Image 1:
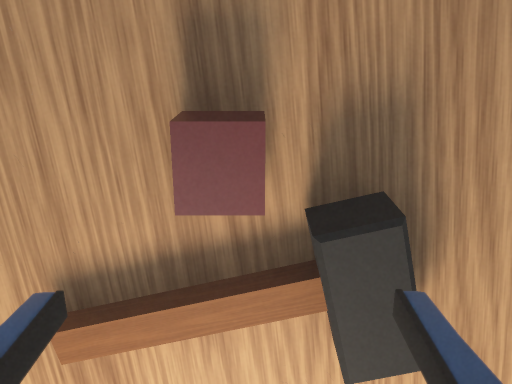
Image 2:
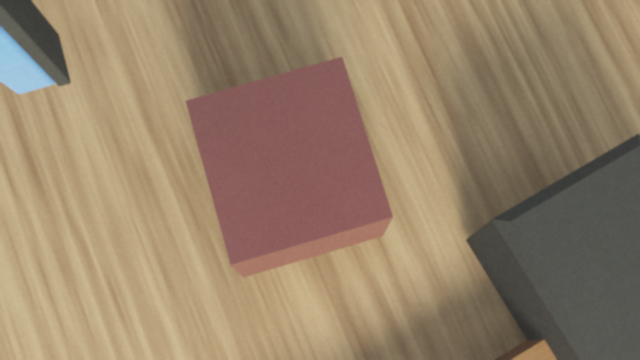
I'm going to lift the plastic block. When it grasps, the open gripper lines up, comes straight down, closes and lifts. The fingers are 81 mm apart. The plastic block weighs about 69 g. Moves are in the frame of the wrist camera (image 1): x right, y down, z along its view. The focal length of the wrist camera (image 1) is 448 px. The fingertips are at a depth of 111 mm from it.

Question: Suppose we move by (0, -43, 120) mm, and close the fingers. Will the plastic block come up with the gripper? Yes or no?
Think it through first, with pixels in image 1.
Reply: Open fingertips: (164, 162) and (321, 162)
Their height above the table: 20 mm
Way in: clear.
The fingers overlap it by 17 mm from their tips.
Width at the pads: 44 mm
Once gripped, the pads press on it head-on.
Weight: about 69 g
Center of mass: (221, 160), 1 mm horizontally from the middle of where it's gripped
The pads can hold that.
Answer: Yes
